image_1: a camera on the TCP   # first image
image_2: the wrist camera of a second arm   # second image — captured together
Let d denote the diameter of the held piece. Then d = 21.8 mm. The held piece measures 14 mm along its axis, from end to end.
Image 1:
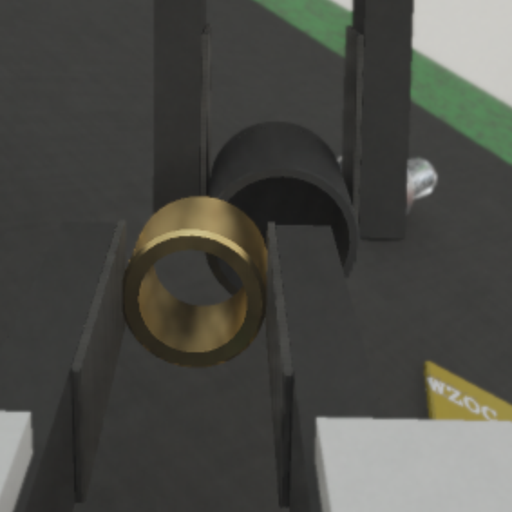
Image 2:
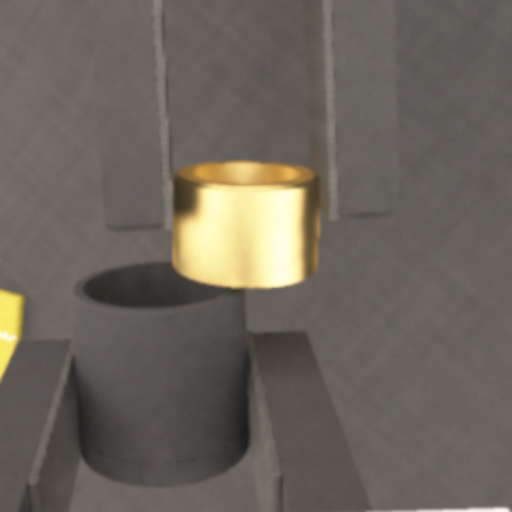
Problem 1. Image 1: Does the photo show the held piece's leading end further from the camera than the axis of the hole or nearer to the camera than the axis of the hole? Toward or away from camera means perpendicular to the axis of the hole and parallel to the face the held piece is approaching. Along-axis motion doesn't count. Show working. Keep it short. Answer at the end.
Image 1: leading end at [201, 260], hole at [281, 241]
Image 2: leading end at [244, 263], hole at [158, 283]
Let g be the gap along the axis, d the offset away from image 1's camera, and s the offset to the right in image 1
s ≈ -13.2 mm
In image 1 it looks 1.9 mm out along the axis: 0.43 g + 0.9 d + 0.1 s = 1.9
In image 2 it looks 2.4 mm out along the axis: 0.96 g + 0.29 d + 0.01 s = 2.4
Solving: g = 1.8 mm, d = 2.7 mm
Answer: Further
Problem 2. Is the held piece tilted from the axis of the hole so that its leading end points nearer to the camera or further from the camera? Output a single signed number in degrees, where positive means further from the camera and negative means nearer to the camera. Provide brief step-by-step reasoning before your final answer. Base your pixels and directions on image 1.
If it were straight, the held piece would be seen about 27° from end-on
It's seen about 25° from end-on
Its back end leans 27 - 25 = 2° nearer to the camera, so its leading end points further from the camera
Answer: 2
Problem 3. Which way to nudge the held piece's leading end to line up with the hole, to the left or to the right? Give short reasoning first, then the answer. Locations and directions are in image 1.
Leading end at [201, 260], hole at [281, 241]
Gap along the axis ≈ 1.8 mm
Pushed straight in, it lands at [202, 255]
Its miss has a component of 79.2 px to the left
Scale that way ≈ 6.0 px/mm
Offset = 79.2 / 6.0 = 13.2 mm
Answer: Right
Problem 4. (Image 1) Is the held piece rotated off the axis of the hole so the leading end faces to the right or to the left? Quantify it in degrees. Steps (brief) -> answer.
Leading end at [201, 260]
10 mm back along its center line: [195, 288]
If it were straight, that would be at [197, 290]
The difference has a component of 2.4 px to the left
At about 6.54 px/mm, that's 2.4 / 6.54 = 0.4 mm
Its back end leans asin(0.4 / 10) = 2° that way, so its leading end points to the right
Answer: 2° right
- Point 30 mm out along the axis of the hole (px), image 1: [291, 344]
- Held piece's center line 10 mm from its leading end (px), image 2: [245, 199]
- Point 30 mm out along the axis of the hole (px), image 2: [150, 82]
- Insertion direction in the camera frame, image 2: [0.04, 0.99, 0.14]
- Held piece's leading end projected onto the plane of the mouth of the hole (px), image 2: [245, 275]
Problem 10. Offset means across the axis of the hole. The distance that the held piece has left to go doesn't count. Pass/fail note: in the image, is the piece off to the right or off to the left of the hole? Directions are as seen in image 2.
Off to the right
